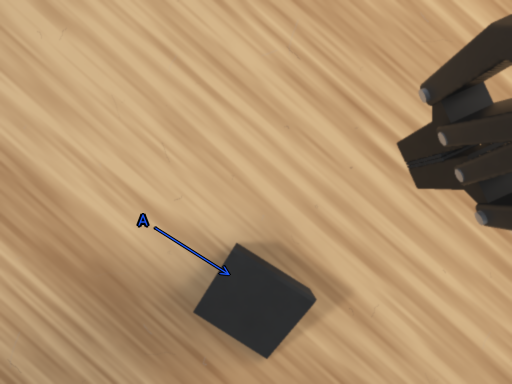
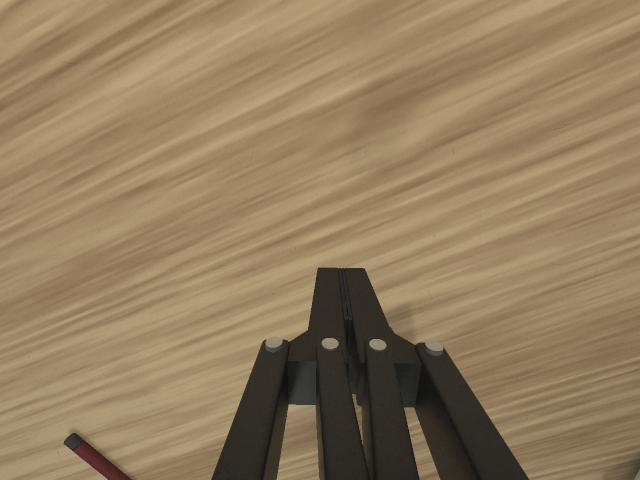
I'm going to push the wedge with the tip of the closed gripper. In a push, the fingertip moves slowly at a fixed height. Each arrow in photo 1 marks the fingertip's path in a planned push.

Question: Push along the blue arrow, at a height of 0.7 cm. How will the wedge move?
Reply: It slides along with almost no turn.
